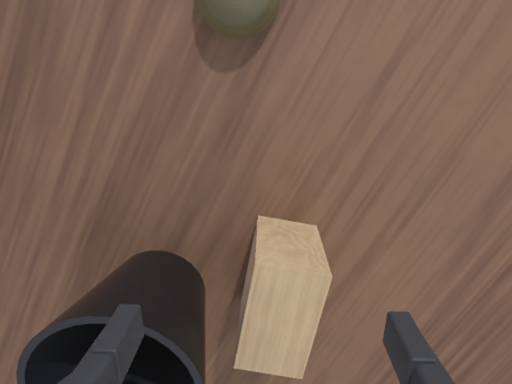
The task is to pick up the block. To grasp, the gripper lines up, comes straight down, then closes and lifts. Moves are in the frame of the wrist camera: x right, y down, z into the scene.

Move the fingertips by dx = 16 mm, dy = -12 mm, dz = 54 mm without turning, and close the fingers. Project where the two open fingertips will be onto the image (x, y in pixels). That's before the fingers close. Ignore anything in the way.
[210, 256] and [376, 260]

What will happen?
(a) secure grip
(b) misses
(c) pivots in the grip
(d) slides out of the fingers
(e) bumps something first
a
